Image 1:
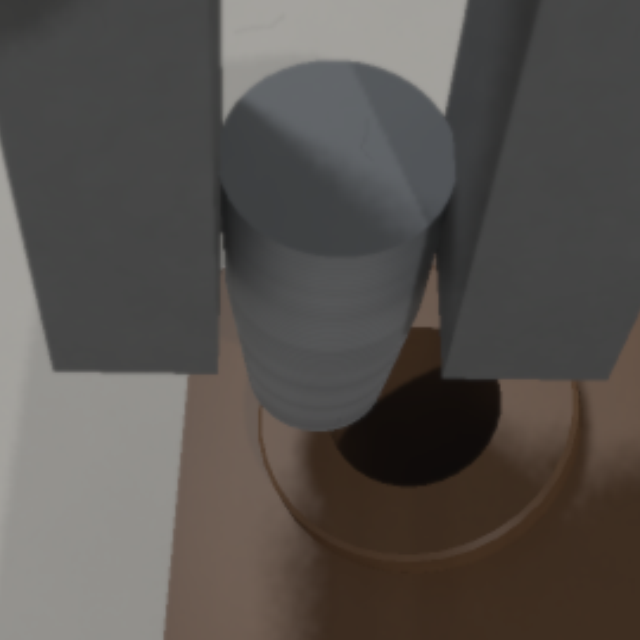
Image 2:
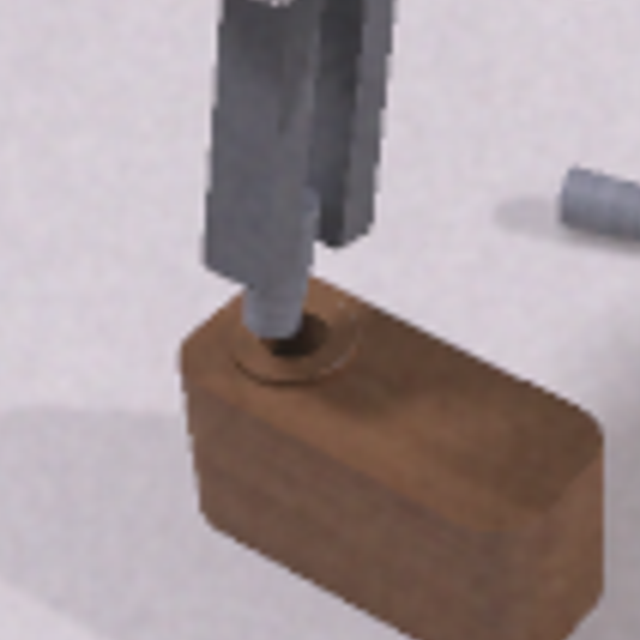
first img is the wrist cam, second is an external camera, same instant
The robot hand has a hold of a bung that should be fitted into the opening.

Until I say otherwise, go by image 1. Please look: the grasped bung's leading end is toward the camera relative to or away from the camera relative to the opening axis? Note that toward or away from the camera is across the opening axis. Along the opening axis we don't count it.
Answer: away
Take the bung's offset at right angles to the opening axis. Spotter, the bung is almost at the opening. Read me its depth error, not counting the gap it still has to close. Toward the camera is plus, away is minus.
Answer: -2.2 mm
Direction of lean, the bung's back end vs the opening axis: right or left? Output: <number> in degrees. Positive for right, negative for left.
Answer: 14.3
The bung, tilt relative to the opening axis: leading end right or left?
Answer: left
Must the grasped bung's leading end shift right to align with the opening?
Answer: yes
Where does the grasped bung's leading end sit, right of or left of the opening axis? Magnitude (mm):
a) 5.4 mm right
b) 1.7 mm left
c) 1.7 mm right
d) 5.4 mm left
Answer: d
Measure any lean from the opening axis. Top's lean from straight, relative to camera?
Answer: 5.3° toward the camera.
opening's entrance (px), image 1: (413, 404)
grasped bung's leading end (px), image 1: (316, 369)
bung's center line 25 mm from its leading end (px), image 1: (335, 171)
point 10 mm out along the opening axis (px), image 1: (389, 343)
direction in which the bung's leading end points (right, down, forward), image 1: [-0.01, 0.50, 0.86]
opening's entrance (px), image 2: (294, 334)
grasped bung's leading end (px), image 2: (271, 324)
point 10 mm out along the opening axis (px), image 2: (290, 295)
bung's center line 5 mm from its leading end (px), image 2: (273, 301)
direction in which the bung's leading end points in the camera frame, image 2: [-0.13, 0.85, 0.51]
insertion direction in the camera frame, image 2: [0.01, 0.72, 0.69]
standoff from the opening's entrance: 7.0 mm
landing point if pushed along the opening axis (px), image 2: (275, 352)
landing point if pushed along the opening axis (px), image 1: (336, 409)
